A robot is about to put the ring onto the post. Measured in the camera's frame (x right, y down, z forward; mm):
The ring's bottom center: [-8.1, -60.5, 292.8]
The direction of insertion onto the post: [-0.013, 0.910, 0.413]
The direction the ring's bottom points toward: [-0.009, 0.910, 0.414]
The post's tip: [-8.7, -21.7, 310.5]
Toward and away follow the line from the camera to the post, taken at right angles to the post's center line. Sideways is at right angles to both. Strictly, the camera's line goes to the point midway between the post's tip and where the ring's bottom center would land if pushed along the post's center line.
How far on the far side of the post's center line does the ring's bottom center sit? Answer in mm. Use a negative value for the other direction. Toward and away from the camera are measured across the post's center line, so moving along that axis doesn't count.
-0.1

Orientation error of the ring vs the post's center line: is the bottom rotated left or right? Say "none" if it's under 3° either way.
none

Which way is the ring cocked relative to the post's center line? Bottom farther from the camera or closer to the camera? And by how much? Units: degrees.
0.0°
